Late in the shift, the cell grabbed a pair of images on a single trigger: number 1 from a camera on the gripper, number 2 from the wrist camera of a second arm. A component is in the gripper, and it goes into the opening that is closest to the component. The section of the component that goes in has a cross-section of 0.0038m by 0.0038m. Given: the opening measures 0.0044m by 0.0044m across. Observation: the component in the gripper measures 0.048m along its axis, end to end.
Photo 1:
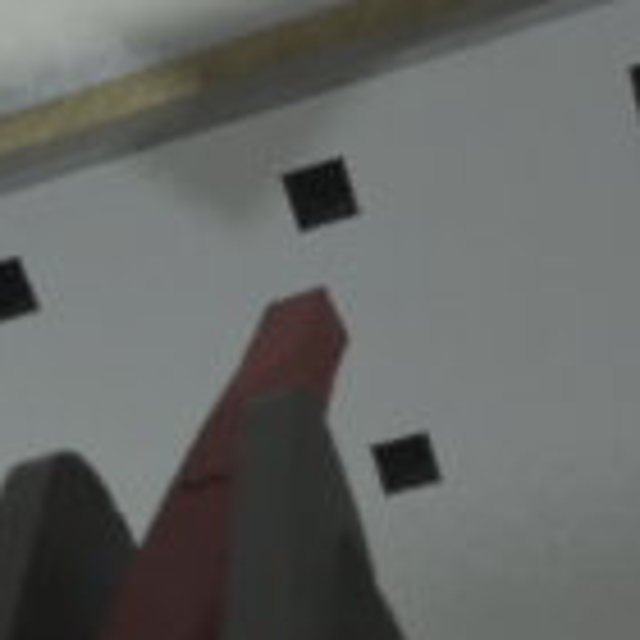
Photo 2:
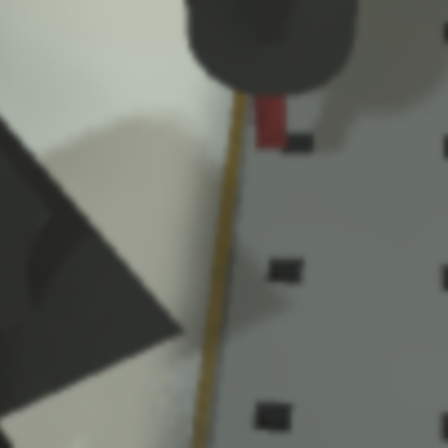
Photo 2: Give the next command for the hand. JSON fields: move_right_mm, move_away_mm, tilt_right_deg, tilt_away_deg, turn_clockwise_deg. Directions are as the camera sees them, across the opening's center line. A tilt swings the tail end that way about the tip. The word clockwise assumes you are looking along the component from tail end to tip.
{"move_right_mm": 1.4, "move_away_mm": -0.2, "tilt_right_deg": 0, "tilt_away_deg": 11, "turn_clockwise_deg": 7}

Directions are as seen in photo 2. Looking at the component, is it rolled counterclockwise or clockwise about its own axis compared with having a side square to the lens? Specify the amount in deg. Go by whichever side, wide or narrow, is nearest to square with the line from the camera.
Unclear from this view: somewhere between 15.0° clockwise and 35.0° counterclockwise. A closer look or another angle would help.
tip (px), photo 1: (309, 319)
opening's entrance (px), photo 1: (320, 194)
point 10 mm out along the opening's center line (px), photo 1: (318, 249)
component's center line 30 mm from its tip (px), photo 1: (186, 608)
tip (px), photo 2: (270, 137)
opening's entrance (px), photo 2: (285, 270)
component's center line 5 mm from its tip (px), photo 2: (269, 113)
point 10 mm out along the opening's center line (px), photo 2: (284, 218)
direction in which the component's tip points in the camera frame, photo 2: [0.17, 0.53, 0.83]
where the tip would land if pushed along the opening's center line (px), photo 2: (274, 269)
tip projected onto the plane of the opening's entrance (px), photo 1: (315, 175)
